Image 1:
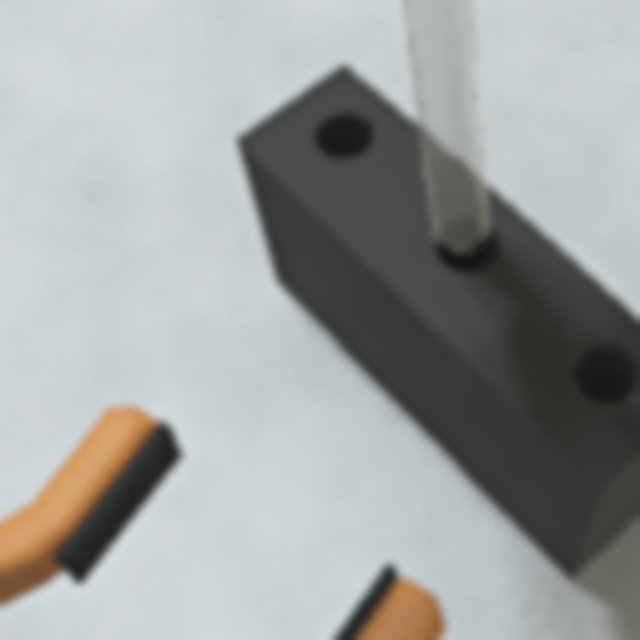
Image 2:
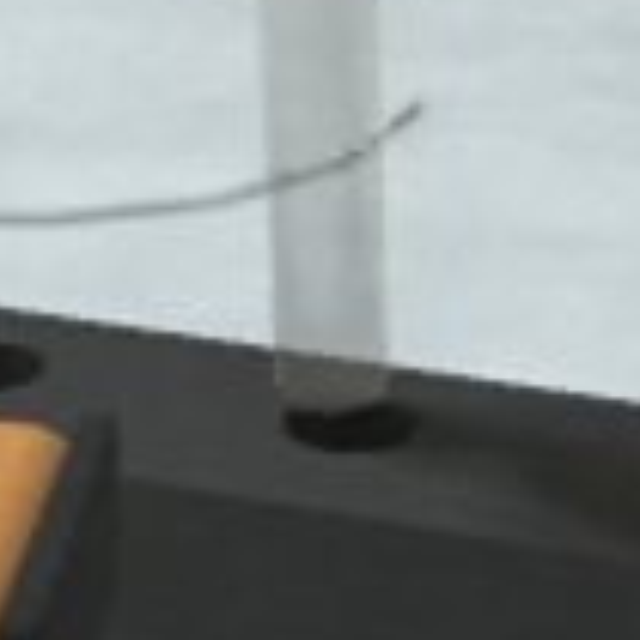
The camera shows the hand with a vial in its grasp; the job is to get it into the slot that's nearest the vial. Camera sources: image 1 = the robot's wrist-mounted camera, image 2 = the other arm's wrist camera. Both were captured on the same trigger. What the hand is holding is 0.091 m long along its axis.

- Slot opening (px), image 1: [467, 244]
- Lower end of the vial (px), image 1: [460, 230]
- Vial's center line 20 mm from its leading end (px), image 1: [453, 155]
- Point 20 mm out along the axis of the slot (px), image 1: [467, 171]
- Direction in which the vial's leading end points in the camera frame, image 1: [0.13, 0.43, 0.89]
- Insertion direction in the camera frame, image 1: [0.08, 0.44, 0.90]
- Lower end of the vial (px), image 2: [332, 389]
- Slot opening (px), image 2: [351, 421]
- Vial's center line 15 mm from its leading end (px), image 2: [325, 202]
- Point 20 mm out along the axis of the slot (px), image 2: [354, 168]
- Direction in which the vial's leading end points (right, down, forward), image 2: [0.03, 0.87, 0.49]
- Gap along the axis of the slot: 2 mm
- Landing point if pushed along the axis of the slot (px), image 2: [331, 418]
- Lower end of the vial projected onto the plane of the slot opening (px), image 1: [461, 239]
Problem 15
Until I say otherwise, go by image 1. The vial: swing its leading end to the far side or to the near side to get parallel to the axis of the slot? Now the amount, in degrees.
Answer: 0°
